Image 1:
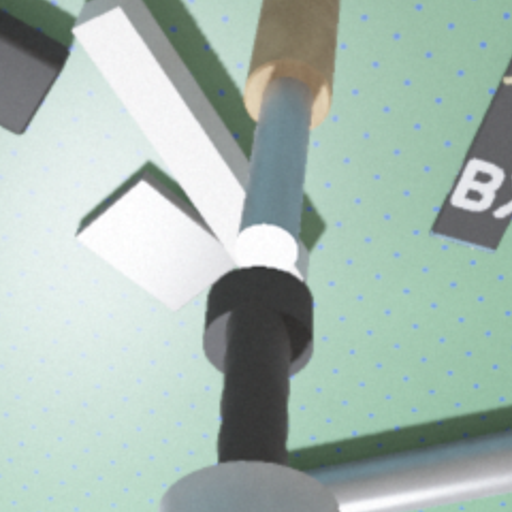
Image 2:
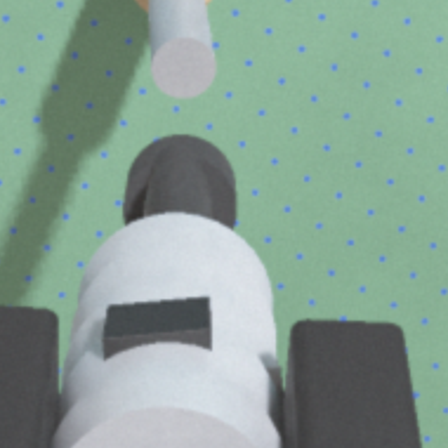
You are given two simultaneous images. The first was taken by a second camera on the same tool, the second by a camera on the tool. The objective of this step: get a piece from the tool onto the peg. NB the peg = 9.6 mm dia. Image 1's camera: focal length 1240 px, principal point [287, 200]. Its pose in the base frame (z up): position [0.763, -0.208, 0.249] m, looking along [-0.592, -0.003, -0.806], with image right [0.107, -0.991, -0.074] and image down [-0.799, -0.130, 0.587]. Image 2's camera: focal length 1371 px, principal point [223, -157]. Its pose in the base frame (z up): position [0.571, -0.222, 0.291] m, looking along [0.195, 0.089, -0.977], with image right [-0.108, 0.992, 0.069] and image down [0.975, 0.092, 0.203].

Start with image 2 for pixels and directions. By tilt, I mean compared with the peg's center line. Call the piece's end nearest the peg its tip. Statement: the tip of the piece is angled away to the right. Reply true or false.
true
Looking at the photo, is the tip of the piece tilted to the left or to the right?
To the right.
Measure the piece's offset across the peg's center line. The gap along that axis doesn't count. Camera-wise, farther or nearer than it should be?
Farther
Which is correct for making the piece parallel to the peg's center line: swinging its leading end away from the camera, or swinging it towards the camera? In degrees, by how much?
towards, 5°
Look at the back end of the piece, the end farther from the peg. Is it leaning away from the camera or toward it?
Toward it
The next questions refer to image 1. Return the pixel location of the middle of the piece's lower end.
[260, 302]
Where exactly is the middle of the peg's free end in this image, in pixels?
[265, 250]
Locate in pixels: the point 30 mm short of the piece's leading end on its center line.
[251, 484]
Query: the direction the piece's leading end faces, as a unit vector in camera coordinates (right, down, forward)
[0.02, -0.65, 0.76]
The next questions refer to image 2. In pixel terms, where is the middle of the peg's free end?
[183, 67]
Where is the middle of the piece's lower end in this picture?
[181, 186]
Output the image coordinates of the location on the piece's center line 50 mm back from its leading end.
[171, 379]
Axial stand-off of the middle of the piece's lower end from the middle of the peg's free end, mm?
22 mm
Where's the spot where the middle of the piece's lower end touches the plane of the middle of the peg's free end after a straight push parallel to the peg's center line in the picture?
[175, 120]
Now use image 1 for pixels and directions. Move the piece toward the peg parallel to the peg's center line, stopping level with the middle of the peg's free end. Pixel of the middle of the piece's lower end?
[273, 207]
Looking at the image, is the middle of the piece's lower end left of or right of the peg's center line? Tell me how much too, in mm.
0 mm
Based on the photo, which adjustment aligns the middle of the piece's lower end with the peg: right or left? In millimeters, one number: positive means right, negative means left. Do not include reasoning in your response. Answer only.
0
